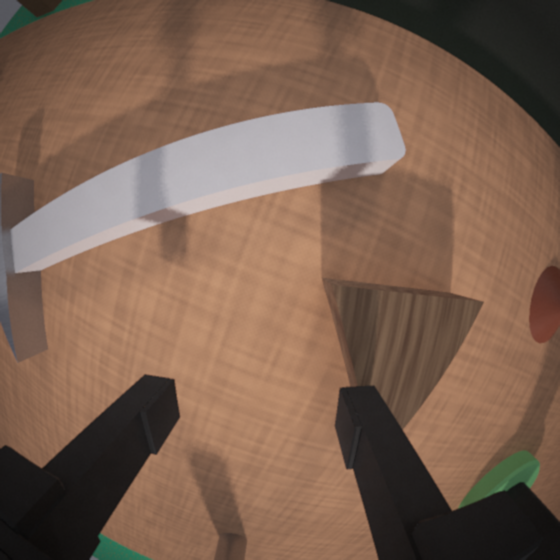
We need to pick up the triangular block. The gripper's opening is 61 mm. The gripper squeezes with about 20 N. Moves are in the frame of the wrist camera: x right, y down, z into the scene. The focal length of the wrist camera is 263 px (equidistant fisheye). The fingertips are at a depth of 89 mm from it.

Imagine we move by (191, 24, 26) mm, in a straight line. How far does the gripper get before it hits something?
About 24 mm
